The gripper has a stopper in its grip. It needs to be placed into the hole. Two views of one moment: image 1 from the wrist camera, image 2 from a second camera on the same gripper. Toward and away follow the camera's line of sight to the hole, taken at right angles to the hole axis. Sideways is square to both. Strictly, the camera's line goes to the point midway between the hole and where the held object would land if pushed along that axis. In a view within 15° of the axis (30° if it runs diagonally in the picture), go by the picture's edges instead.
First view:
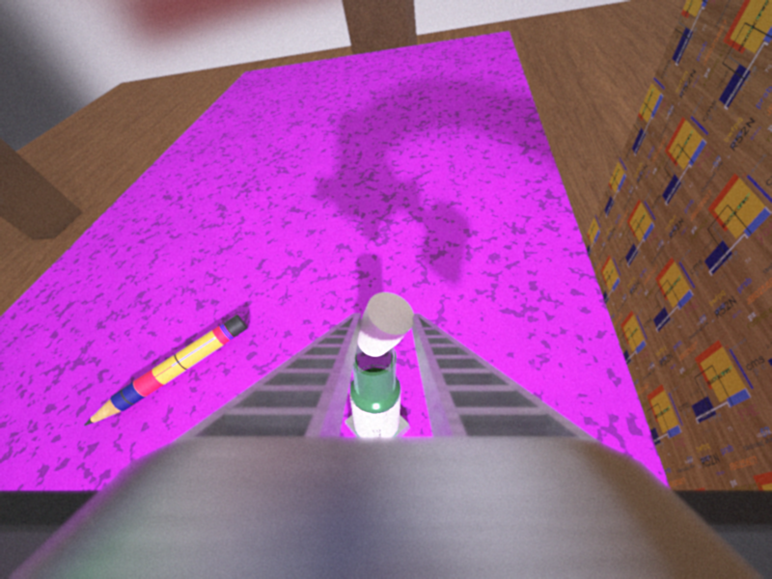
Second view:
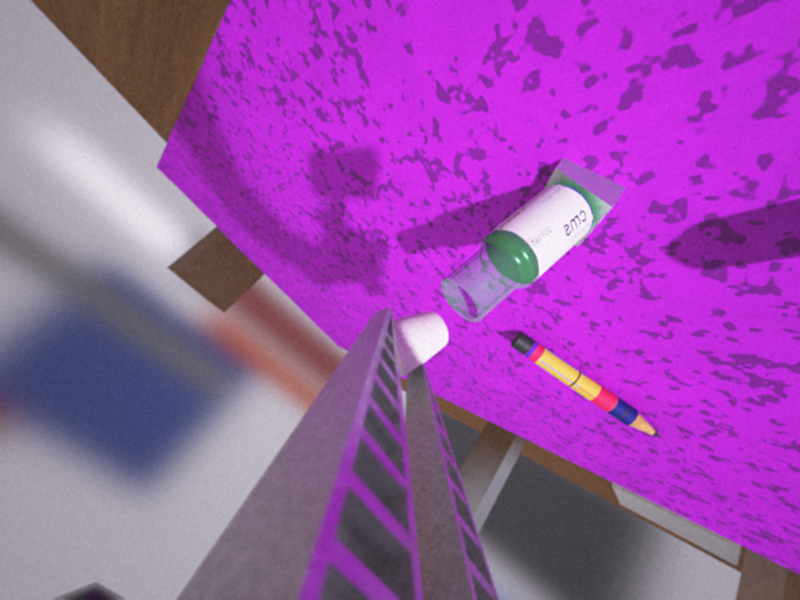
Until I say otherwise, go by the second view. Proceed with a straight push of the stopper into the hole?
Not yet. Tilt the stopper's back end 13° toward the bottom of the picture and 17° further from the camera, pivoting on its leading end. Move the stopper 2.2 mm toward the top of the picture and 4.4 mm further from the camera. Then guide it straight in.
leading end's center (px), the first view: (373, 340)
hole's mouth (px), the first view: (373, 356)
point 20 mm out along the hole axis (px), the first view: (372, 332)
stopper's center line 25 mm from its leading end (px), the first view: (390, 313)
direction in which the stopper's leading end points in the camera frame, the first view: [-0.33, 0.59, 0.73]
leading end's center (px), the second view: (434, 329)
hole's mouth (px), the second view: (460, 300)
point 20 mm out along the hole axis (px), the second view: (427, 328)
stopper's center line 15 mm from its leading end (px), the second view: (406, 342)
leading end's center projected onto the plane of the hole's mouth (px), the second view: (466, 301)
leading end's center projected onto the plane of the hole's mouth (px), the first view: (374, 363)
